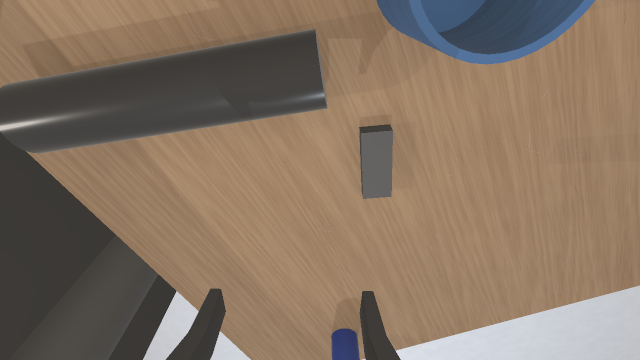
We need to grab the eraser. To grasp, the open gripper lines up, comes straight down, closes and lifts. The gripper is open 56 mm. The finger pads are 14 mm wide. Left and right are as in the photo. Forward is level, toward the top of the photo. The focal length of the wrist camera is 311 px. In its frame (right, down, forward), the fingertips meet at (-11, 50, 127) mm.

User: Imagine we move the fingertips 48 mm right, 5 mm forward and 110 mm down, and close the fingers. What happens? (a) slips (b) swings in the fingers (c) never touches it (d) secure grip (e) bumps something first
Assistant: d
